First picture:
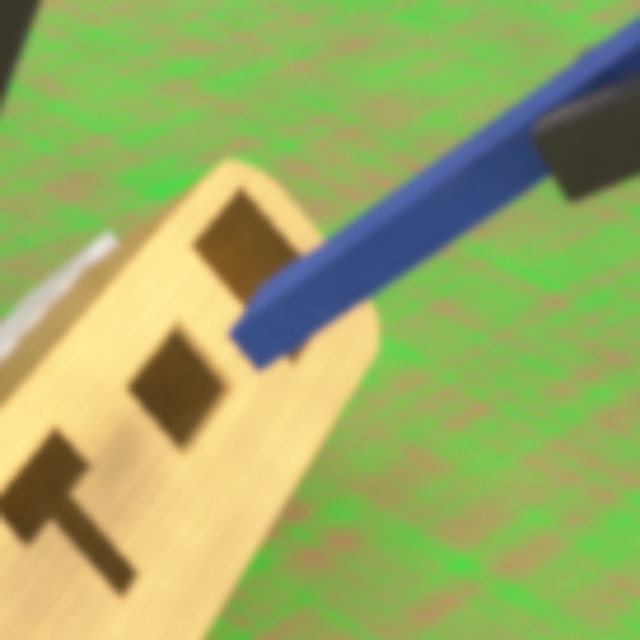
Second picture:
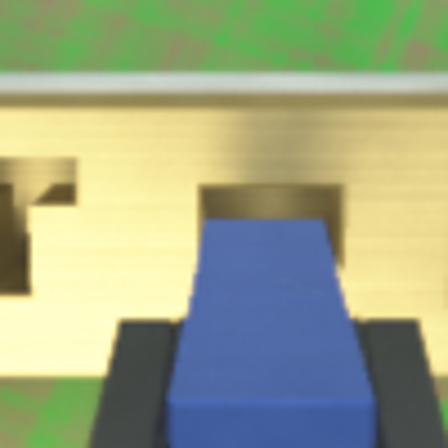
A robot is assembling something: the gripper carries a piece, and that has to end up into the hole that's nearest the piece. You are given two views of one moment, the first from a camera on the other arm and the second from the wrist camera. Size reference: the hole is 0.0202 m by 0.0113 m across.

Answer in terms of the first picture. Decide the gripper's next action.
It's lined up and straight, so push it straight in.
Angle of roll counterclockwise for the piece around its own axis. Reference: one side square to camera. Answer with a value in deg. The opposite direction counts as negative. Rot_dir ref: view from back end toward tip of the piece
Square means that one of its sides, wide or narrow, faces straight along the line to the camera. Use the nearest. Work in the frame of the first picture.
10.3
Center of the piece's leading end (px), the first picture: [258, 329]
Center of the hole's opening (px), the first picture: [181, 386]
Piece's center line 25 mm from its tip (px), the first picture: [395, 234]
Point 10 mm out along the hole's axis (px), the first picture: [230, 352]
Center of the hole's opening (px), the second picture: [271, 227]
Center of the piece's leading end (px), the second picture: [263, 245]
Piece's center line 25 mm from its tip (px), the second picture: [265, 285]
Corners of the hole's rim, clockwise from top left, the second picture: [202, 189], [340, 189], [339, 265], [203, 265]
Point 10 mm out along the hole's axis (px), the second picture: [271, 240]
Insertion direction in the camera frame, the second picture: [-0.01, -0.24, 0.97]
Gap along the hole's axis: 16.6 mm
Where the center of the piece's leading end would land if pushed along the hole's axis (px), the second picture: [263, 223]
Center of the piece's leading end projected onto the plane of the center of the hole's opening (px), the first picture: [176, 386]
